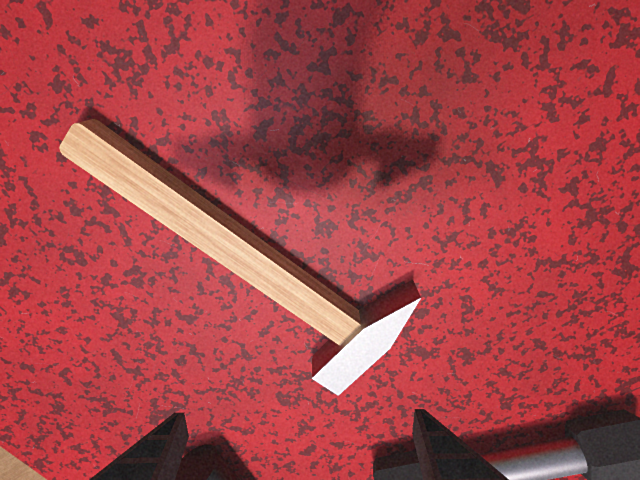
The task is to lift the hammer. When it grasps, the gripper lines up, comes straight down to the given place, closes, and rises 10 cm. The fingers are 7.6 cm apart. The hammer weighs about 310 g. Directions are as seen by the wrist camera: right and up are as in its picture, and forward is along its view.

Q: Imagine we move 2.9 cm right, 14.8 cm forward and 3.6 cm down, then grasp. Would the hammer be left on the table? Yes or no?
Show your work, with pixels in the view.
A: Open fingertips: (297, 380) and (407, 379)
Their height above the table: 0.8 cm
Way in: clear.
The fingers overlap it by 1.5 cm from their tips.
They only catch its edge, so the first finger pushes it aside.
Answer: Yes

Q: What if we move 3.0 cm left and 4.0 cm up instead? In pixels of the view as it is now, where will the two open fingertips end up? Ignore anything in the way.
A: (98, 304) and (324, 301)

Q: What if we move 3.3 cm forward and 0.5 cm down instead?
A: (212, 401) and (395, 398)
